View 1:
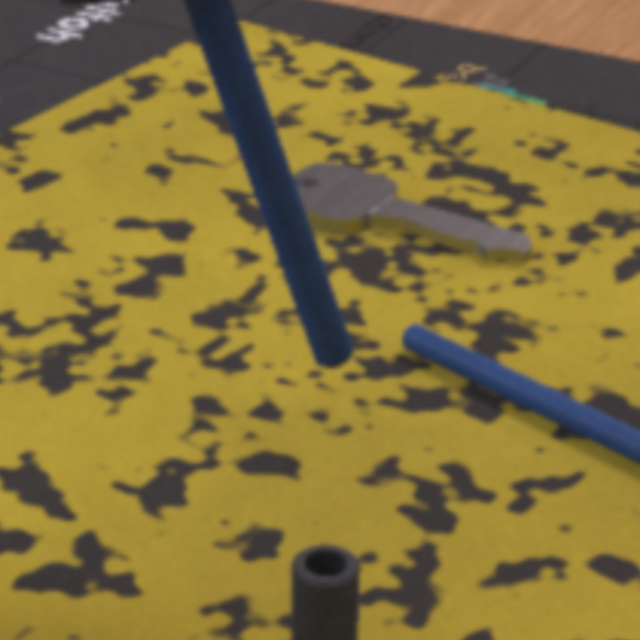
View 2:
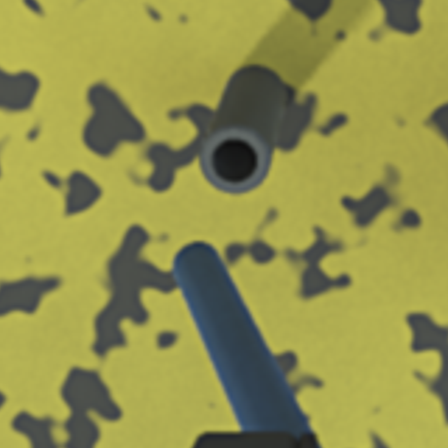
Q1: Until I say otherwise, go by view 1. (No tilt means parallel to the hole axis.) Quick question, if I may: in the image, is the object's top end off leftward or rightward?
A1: It is off 17° leftward.
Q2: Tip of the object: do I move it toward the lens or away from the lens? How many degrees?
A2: Toward the lens, 4°
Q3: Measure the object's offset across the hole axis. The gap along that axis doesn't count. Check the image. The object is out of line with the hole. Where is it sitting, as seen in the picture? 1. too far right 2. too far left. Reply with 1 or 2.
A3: 1
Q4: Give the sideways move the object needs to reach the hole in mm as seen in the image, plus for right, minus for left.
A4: -0.7 mm
